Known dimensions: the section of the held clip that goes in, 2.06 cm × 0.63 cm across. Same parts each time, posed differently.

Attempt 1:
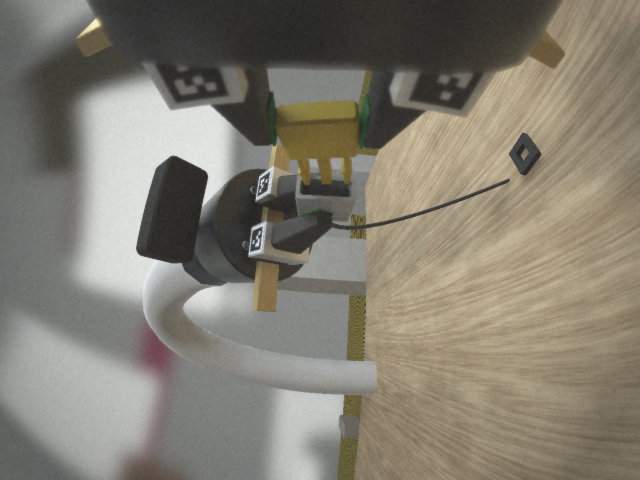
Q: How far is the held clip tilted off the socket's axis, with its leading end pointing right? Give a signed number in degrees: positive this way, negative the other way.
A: 8
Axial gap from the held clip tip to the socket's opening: 1.4 mm

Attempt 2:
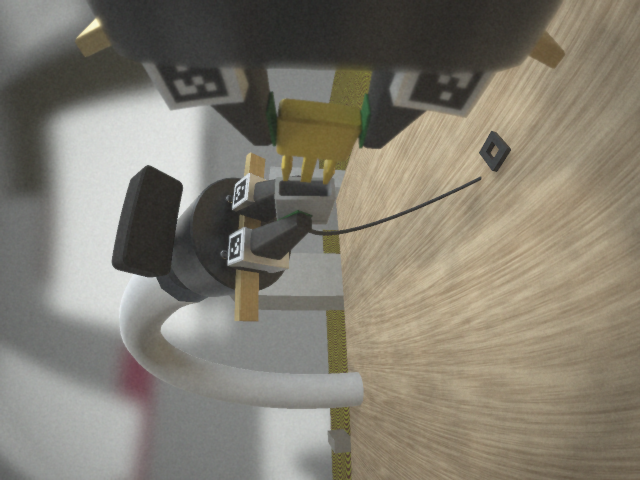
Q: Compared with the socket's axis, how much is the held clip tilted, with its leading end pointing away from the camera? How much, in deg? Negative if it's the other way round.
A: 5
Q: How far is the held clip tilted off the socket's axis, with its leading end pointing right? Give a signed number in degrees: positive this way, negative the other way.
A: -3
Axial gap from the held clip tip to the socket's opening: 2.0 mm
